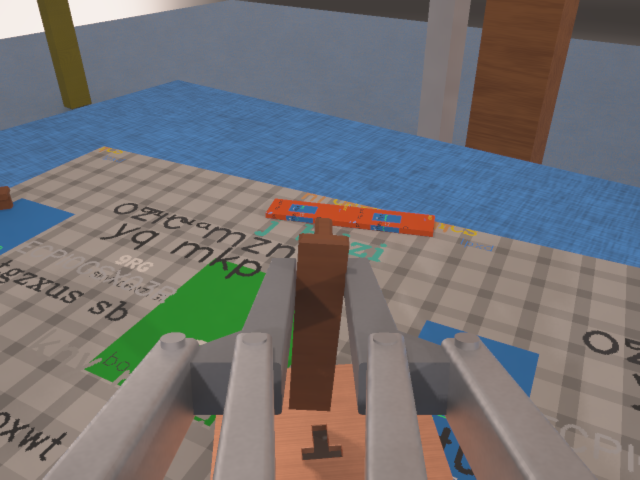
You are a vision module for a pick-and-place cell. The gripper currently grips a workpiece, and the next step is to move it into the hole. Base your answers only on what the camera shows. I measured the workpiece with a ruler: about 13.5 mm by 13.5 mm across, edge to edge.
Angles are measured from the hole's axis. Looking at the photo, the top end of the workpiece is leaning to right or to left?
right
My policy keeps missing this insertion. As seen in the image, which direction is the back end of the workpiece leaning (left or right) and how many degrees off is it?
Right, 4 degrees
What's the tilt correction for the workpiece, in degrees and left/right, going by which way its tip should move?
4° right
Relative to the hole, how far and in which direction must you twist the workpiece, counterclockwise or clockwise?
Twist it 5° counterclockwise.
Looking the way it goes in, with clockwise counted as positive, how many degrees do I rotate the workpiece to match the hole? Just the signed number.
-5
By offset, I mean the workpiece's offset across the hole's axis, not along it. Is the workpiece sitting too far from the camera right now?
Yes
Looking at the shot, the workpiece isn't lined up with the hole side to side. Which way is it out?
Left
